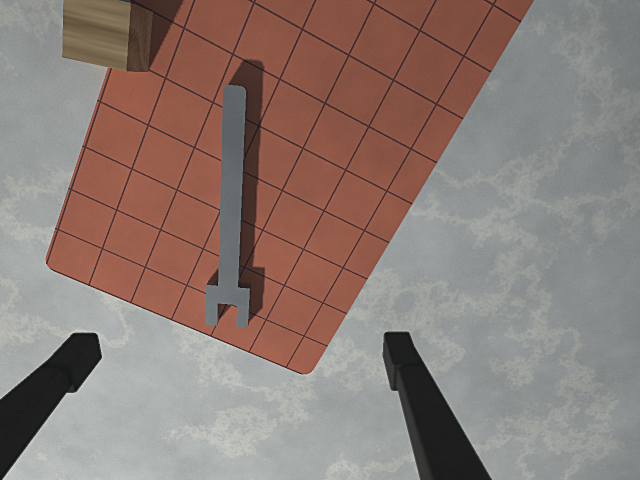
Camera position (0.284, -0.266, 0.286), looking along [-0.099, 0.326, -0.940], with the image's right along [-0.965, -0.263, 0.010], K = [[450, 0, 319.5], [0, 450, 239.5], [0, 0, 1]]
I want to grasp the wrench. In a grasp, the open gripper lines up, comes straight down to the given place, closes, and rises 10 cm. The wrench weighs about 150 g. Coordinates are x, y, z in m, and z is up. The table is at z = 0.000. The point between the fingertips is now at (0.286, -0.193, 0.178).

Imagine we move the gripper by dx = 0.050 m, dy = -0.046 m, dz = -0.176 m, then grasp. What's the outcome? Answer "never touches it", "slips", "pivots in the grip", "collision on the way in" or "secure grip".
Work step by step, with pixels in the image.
Open fingertips: (155, 98) and (285, 99)
Their height above the table: 0.002 m
Way in: clear.
The fingers overlap it by 0.005 m from their tips.
Width at the pads: 0.012 m
Once gripped, the pads press on it head-on.
Weight: about 150 g
Center of mass: (231, 226), 0.080 m horizontally from the middle of where it's gripped
The pads can hold that.
Answer: secure grip

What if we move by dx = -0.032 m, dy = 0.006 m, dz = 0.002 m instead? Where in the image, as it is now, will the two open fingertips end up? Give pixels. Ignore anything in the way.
(210, 391) and (484, 390)

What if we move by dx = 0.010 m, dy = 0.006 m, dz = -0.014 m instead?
(85, 329) and (339, 328)
